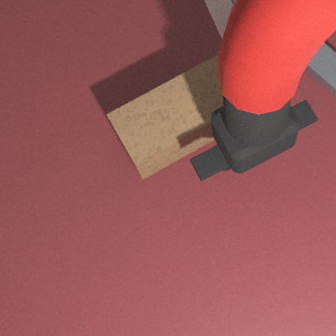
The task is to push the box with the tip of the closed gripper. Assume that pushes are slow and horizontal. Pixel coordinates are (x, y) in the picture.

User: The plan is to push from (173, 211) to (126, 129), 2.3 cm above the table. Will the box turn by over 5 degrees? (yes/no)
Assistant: yes
